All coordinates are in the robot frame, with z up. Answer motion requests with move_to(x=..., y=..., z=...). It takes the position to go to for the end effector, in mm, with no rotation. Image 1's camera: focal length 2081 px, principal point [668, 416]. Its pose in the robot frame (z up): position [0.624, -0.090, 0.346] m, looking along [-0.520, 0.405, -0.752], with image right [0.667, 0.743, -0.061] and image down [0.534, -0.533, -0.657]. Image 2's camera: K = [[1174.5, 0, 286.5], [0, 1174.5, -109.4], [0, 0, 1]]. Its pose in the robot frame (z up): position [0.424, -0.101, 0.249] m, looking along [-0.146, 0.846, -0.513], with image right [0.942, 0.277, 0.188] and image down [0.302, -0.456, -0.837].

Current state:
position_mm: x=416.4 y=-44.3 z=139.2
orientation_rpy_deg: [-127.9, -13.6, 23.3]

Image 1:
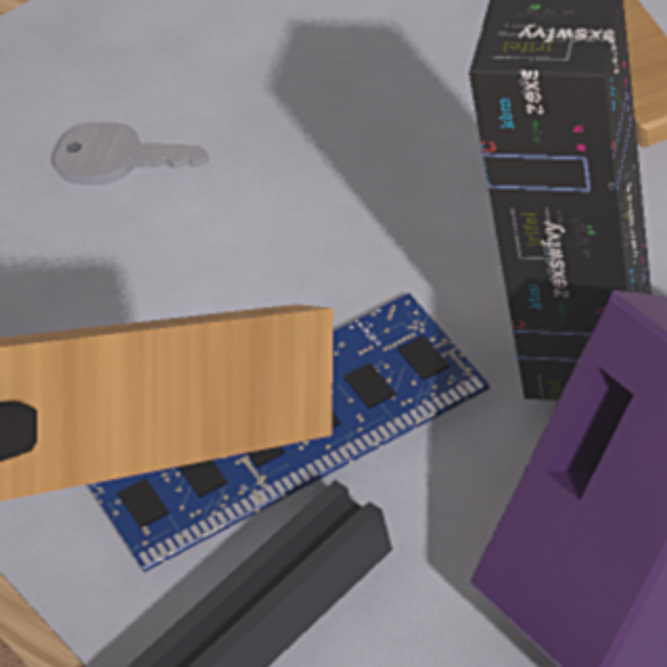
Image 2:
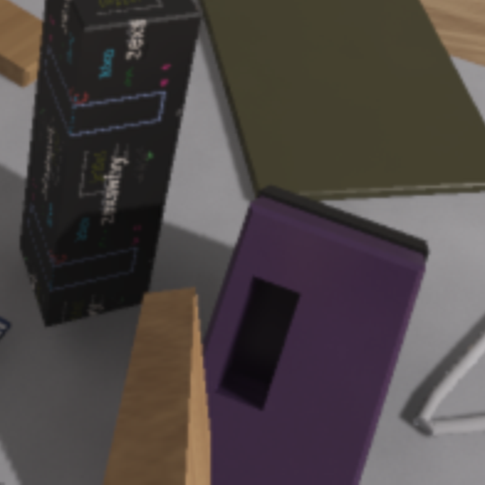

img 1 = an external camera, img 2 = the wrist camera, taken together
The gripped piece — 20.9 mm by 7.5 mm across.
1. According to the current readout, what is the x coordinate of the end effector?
416.4 mm
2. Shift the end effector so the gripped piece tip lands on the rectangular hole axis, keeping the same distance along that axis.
move_to(x=423.4, y=-48.8, z=133.9)
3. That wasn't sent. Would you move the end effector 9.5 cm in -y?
move_to(x=416.4, y=-139.3, z=139.2)
